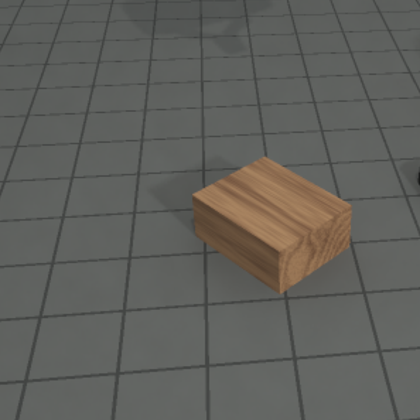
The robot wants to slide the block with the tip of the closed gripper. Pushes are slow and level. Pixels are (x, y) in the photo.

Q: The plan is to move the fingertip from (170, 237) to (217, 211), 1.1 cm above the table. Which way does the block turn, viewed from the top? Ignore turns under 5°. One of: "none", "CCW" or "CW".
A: CW
